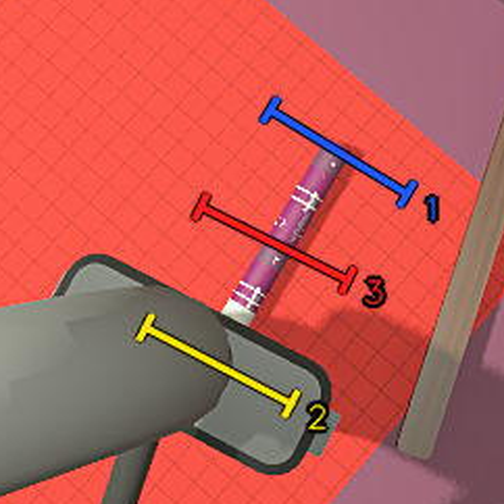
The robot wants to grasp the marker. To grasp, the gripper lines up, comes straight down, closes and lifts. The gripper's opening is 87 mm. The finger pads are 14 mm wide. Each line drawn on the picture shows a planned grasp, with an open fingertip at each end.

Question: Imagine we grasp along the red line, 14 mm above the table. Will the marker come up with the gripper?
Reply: No.
